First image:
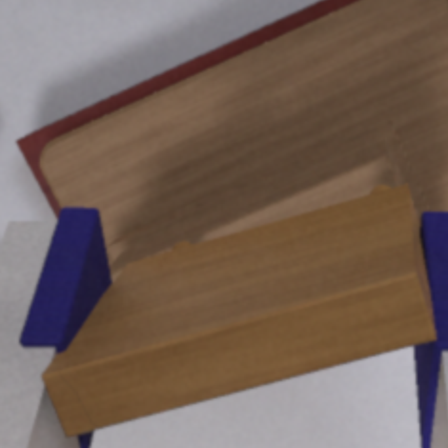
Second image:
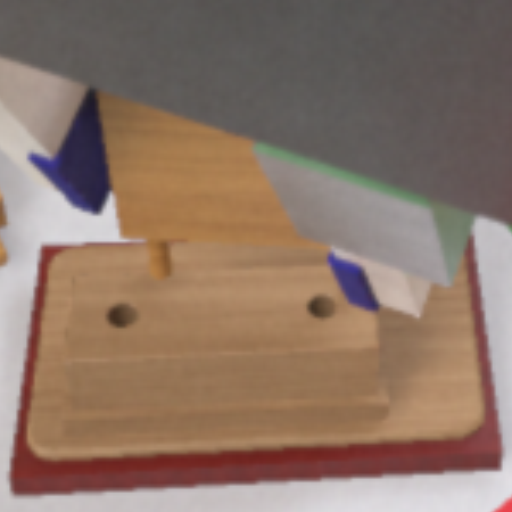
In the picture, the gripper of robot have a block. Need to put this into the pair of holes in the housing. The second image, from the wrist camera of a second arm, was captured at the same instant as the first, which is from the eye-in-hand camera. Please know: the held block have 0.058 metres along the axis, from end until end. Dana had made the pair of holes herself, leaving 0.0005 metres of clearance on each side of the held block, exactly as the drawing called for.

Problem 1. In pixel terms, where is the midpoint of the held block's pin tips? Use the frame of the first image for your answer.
x=282, y=224
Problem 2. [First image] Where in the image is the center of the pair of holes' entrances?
x=264, y=265
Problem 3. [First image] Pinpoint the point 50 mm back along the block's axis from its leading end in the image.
x=244, y=332
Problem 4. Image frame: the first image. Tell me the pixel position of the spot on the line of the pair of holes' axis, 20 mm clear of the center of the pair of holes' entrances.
x=250, y=305
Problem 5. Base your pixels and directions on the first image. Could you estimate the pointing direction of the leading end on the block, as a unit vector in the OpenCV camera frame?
[0.04, -0.27, 0.96]
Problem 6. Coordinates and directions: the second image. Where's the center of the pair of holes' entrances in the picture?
x=223, y=310
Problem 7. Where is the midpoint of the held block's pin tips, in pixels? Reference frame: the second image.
x=258, y=277
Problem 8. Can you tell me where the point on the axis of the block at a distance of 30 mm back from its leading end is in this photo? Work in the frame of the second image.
x=251, y=166
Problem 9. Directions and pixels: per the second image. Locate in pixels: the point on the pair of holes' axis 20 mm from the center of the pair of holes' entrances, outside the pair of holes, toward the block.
x=217, y=238
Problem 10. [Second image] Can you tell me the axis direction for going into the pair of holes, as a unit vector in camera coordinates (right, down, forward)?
[-0.05, 0.75, 0.67]
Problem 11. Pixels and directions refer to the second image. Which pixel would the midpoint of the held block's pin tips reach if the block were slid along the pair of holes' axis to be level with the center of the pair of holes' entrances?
x=259, y=282
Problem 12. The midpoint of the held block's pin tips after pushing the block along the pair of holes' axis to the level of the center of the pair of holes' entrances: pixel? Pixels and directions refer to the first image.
x=283, y=222
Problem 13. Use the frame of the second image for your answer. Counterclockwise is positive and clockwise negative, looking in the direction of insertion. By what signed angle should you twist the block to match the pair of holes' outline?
+7.2°
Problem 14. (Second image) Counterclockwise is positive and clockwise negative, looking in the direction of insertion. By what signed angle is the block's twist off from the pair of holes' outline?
-7.2°
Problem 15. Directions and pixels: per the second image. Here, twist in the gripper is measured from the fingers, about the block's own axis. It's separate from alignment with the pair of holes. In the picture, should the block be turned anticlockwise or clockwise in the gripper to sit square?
clockwise
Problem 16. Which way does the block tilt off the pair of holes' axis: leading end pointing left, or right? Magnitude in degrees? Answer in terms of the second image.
right, 0.4 degrees
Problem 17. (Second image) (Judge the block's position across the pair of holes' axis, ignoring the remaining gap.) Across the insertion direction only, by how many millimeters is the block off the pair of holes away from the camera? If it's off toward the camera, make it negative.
+5.6 mm
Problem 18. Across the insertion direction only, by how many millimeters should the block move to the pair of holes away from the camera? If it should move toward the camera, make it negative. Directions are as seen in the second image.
-5.6 mm
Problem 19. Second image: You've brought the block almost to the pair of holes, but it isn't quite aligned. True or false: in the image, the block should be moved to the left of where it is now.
True
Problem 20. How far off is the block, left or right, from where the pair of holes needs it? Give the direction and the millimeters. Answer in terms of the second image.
6.9 mm right
